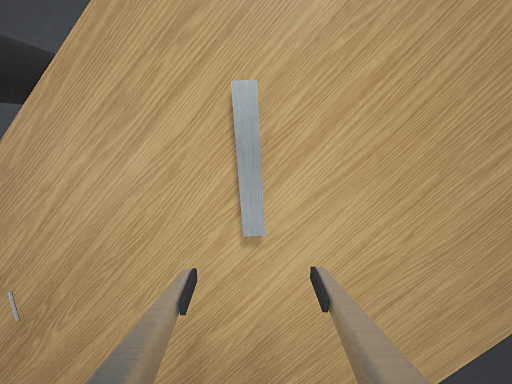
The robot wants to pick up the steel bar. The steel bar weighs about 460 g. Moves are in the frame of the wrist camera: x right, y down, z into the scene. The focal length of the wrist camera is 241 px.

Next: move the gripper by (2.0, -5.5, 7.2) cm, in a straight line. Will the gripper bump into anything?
No.

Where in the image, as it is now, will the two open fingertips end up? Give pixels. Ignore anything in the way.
(243, 176) and (315, 175)

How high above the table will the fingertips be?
4.3 cm

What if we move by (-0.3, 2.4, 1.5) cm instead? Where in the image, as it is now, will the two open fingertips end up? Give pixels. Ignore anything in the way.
(197, 306) and (298, 304)

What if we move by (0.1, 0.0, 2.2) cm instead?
(207, 261) and (303, 260)

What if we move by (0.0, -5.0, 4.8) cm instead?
(213, 180) and (295, 179)

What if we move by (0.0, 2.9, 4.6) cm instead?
(213, 292) and (295, 290)
